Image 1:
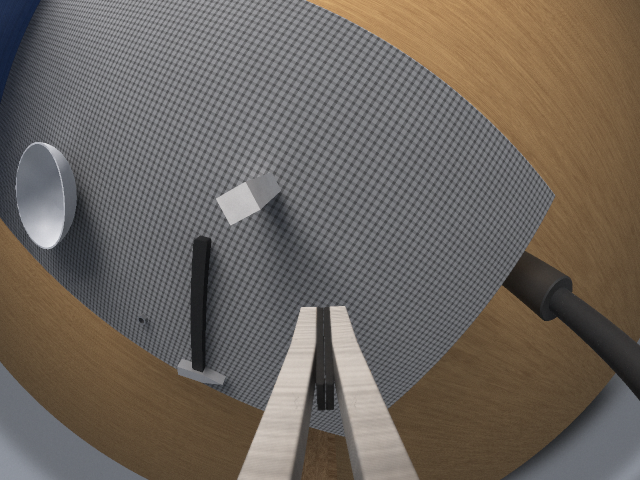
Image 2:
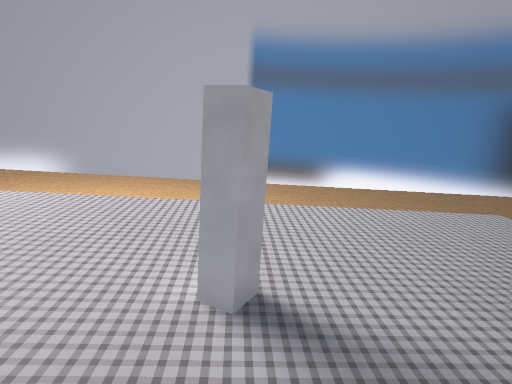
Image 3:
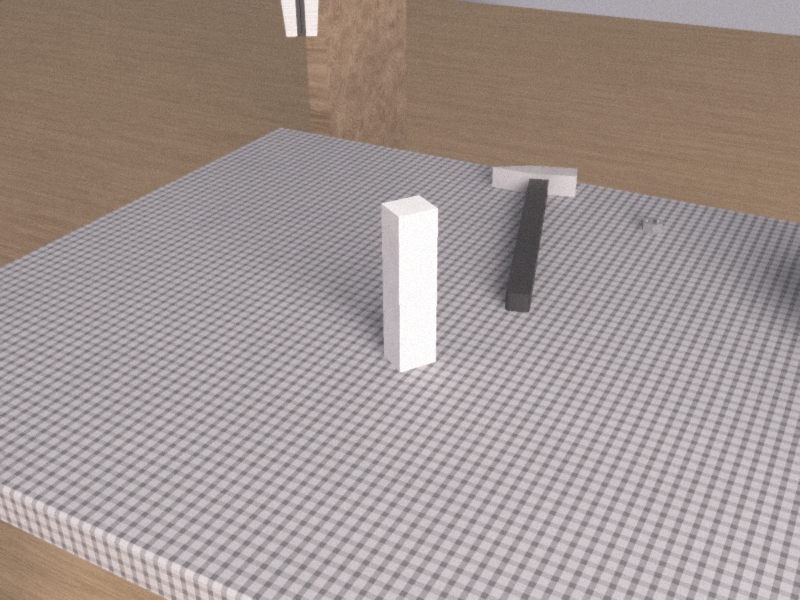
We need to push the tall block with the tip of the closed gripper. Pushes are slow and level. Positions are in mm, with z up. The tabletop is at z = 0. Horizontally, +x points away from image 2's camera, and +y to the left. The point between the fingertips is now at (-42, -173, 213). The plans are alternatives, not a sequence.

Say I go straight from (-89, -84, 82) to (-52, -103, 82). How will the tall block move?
It starts to tip over.

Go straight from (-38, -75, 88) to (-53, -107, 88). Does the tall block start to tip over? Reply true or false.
true

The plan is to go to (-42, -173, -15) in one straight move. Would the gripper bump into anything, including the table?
Yes.
